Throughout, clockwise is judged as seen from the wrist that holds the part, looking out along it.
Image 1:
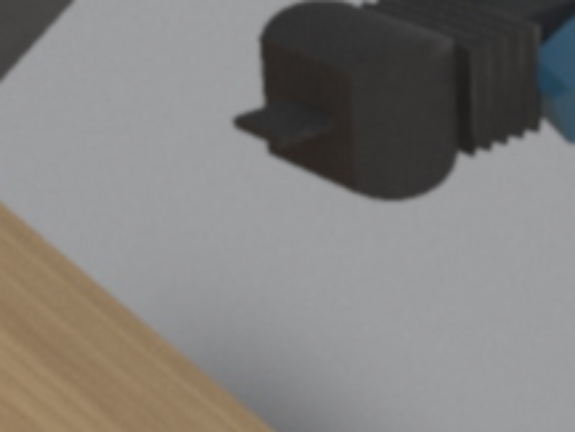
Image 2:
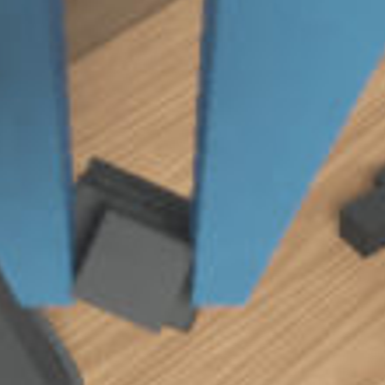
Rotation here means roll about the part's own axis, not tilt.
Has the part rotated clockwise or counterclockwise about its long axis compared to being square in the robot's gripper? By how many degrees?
24 degrees clockwise
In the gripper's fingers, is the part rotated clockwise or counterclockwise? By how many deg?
24 degrees clockwise
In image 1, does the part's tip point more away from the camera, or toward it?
Toward
